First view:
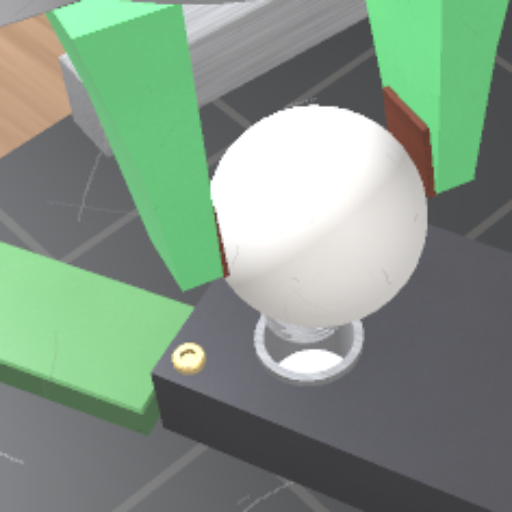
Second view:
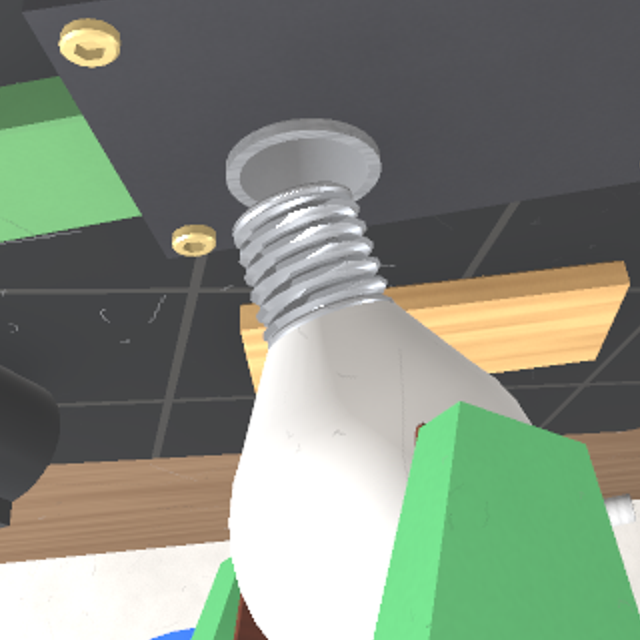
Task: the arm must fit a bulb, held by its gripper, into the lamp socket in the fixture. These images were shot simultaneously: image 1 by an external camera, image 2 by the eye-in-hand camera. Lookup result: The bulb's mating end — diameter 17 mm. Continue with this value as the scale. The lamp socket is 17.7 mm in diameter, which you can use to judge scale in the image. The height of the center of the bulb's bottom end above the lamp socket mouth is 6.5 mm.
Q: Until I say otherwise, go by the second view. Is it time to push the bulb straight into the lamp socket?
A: Not yet. Swing the bulb's back end 13.6° to the left and 8.8° toward the viewer, pivoting on its leading end. Move the bulb 2.0 mm to the right and 1.5 mm away from the viewer. Then slide it straight in.

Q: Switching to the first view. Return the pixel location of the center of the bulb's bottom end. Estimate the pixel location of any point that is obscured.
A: (303, 305)

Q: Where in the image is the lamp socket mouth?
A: (308, 335)

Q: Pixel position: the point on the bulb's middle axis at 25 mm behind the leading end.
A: (311, 250)

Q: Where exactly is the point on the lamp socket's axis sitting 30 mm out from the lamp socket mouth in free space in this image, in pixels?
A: (300, 235)

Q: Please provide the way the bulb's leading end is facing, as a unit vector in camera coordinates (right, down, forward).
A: [-0.09, 0.38, 0.92]

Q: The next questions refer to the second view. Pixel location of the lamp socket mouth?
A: (304, 175)

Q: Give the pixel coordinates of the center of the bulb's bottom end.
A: (292, 211)

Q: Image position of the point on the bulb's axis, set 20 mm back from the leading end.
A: (341, 354)

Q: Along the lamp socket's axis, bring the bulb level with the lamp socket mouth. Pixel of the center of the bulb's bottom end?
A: (289, 170)

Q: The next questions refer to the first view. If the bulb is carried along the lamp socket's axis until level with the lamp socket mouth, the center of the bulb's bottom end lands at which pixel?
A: (304, 325)

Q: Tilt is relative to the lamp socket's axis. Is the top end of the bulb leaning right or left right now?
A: Right
